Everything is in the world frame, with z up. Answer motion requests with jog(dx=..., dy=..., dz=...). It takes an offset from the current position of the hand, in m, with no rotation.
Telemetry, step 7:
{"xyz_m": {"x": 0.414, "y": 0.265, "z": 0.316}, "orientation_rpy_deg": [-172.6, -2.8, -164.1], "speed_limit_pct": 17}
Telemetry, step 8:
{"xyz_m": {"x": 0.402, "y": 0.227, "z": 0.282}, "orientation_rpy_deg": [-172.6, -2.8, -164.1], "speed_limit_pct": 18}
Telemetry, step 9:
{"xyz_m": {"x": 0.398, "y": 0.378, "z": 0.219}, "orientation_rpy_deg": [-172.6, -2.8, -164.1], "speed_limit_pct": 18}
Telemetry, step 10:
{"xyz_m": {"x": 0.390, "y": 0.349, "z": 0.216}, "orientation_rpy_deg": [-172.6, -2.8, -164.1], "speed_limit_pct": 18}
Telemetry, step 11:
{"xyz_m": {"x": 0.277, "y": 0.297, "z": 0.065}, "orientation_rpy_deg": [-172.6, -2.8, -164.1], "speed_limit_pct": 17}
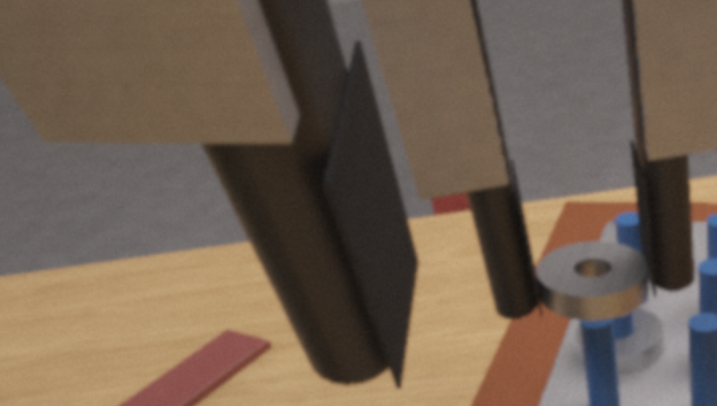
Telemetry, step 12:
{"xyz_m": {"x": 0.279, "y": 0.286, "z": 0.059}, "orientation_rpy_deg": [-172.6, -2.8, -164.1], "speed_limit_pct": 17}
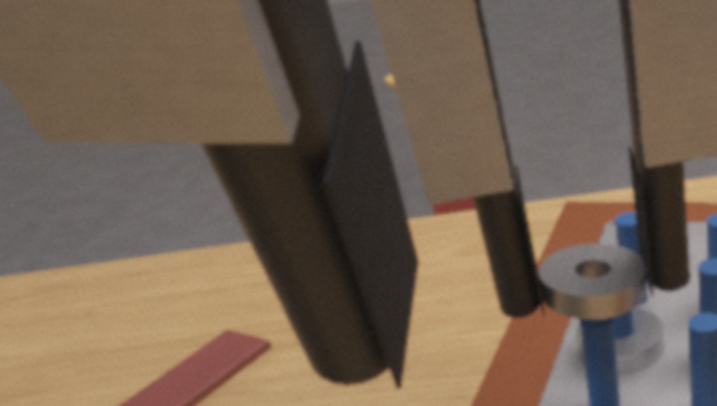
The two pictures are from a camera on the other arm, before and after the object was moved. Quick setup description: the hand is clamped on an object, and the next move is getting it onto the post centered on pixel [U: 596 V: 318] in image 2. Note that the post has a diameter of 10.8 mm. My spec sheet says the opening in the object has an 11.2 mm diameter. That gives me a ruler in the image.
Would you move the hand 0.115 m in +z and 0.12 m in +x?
jog(dx=0.120, dy=0.000, dz=0.115)

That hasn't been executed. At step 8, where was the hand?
{"x": 0.402, "y": 0.227, "z": 0.282}

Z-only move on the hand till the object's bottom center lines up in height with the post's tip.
jog(dx=0.000, dy=0.000, dz=-0.012)
